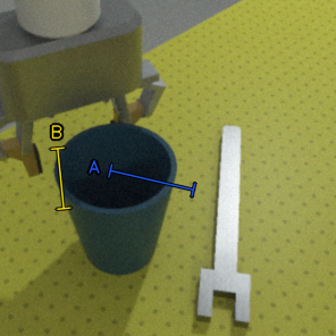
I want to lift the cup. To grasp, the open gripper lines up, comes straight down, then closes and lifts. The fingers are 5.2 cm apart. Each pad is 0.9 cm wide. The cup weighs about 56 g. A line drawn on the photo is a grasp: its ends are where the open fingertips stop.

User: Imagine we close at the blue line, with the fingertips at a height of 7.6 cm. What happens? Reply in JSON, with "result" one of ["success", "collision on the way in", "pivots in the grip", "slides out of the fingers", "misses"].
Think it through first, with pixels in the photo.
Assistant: Open fingertips: (110, 170) and (193, 189)
Way in: clear.
The fingers overlap it by 0.8 cm from their tips.
Width at the pads: 0.3 cm
Once gripped, the pads press on it head-on.
Weight: about 56 g
Center of mass: (118, 210), 3.5 cm horizontally from the middle of where it's gripped
The pads can hold that.
Answer: {"result": "success"}
